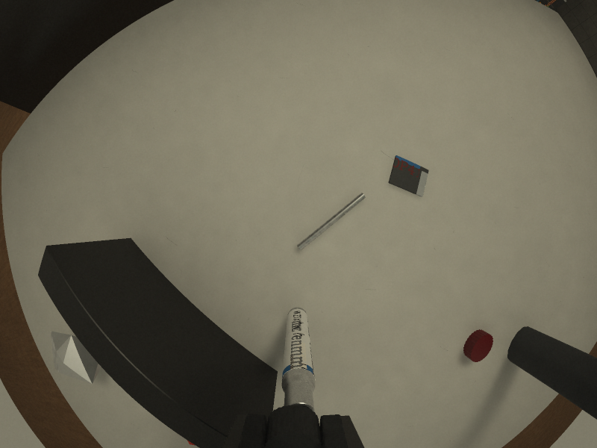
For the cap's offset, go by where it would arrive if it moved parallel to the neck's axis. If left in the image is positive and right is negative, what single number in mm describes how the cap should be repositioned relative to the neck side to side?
-2.3 mm
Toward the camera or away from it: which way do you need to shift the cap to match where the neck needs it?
Away
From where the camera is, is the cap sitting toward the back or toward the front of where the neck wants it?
front
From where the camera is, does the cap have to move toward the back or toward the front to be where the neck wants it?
back
